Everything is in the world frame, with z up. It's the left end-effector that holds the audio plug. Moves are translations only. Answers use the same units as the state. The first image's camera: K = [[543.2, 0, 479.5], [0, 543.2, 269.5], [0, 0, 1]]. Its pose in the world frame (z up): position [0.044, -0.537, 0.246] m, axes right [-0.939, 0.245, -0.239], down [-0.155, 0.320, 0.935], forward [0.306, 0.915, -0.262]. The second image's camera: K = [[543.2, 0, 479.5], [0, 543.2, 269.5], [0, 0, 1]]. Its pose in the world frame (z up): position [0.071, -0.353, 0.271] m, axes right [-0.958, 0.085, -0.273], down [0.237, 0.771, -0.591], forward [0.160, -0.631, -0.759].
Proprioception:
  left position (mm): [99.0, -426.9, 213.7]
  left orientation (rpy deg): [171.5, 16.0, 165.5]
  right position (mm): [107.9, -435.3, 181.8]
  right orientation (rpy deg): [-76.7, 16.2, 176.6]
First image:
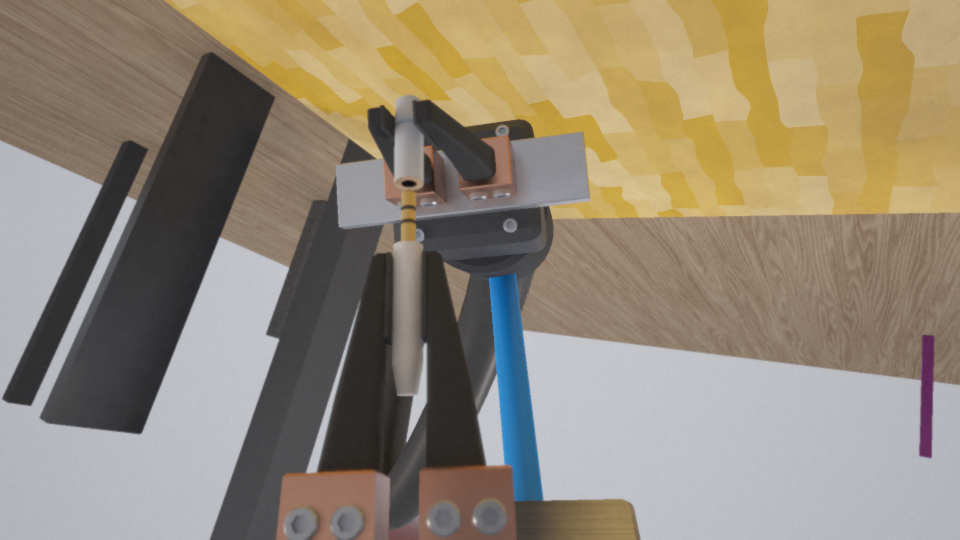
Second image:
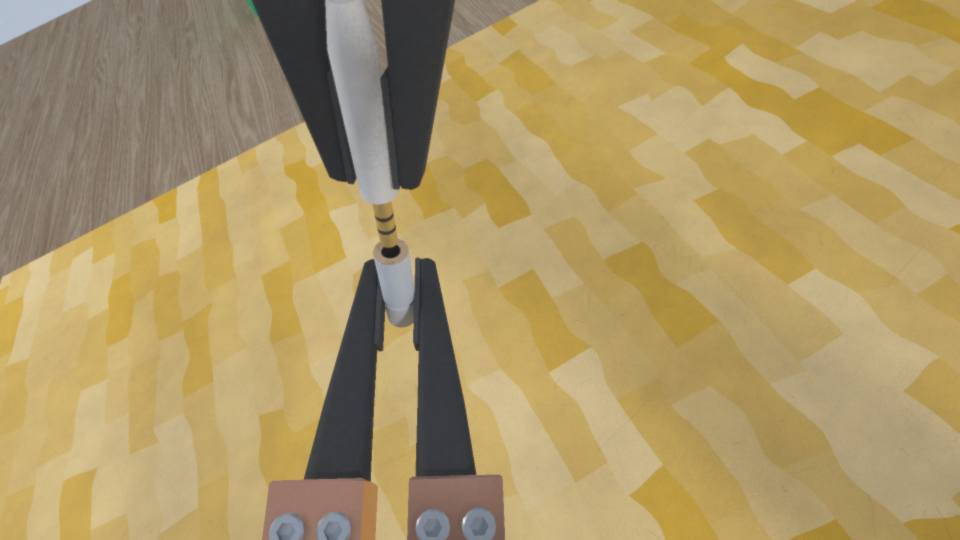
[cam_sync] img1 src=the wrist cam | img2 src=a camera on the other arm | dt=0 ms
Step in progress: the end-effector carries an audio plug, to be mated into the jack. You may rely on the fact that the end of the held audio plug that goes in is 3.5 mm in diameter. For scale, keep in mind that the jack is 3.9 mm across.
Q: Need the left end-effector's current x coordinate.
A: 99.0
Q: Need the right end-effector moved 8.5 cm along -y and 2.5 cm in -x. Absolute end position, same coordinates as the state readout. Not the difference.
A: [82.9, -520.3, 181.8]
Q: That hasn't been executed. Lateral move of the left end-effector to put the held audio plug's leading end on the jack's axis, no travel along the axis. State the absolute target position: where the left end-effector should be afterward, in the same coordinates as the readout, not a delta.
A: [99.0, -426.7, 213.7]
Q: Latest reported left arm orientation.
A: [171.5, 16.0, 165.5]
